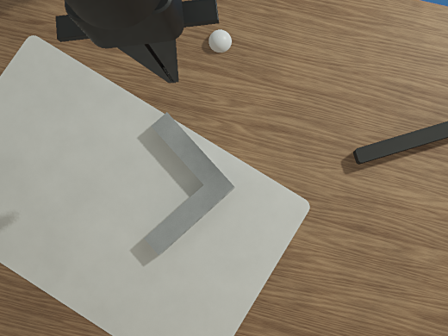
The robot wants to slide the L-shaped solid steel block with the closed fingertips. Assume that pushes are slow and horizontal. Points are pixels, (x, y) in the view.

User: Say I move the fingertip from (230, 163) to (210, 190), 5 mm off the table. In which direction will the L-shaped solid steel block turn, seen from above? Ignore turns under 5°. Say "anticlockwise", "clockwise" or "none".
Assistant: clockwise
